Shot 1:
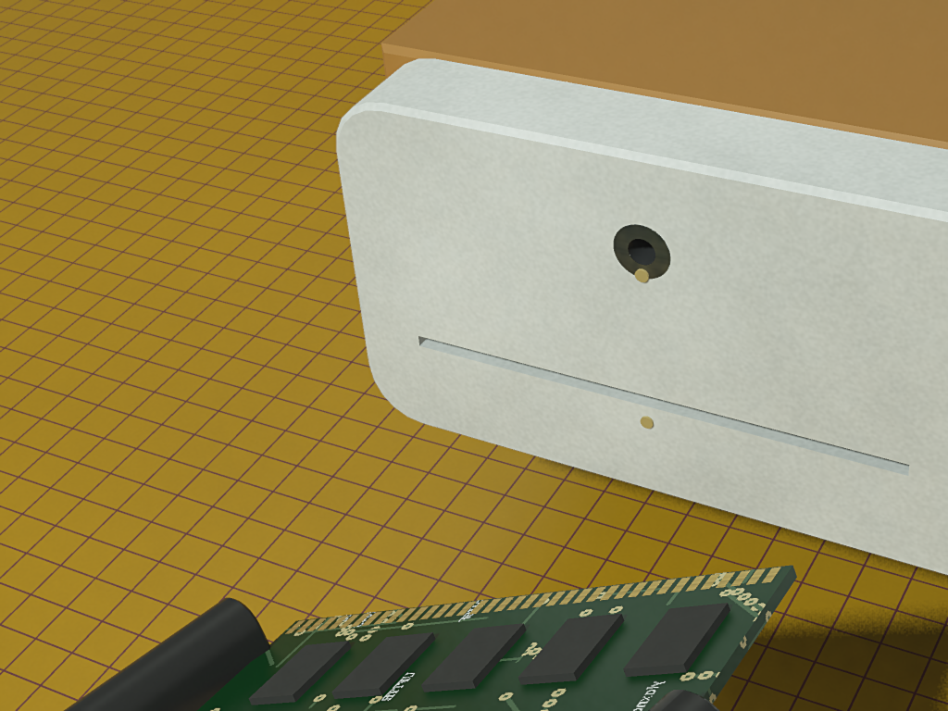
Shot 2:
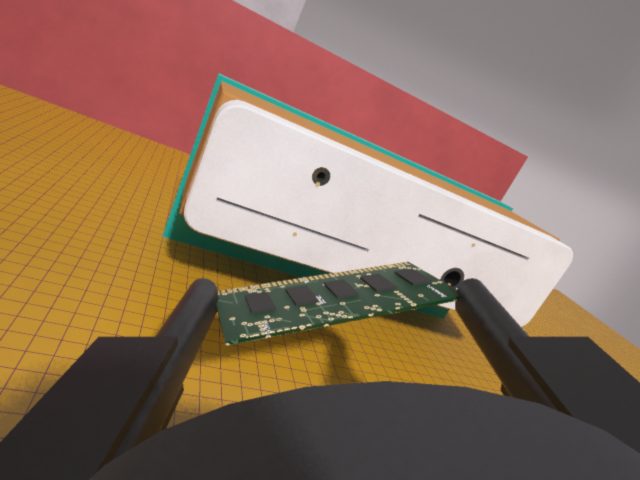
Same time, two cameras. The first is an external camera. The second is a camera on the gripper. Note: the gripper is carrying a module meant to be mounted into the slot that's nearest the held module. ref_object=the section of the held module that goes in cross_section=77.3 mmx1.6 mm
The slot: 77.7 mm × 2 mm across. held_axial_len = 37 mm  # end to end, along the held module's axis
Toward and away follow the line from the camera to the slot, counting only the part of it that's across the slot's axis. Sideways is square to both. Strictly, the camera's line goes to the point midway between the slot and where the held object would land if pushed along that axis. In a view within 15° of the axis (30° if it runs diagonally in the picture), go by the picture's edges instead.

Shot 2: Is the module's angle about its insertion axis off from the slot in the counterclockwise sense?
Yes.
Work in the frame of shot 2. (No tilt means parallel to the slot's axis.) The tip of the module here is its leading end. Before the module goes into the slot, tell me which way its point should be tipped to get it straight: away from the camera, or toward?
Toward
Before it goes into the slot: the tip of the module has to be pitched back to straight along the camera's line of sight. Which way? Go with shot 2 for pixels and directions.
Toward the lens
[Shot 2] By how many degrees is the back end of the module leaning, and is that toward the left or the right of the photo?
9°, toward the right.
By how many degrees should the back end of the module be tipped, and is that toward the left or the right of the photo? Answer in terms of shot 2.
9°, toward the left.
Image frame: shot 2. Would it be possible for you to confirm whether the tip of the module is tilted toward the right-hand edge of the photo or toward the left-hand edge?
It is tilted toward the left-hand edge.
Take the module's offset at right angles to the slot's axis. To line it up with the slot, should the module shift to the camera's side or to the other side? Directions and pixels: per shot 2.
the camera's side
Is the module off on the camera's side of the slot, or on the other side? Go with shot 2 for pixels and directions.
the other side
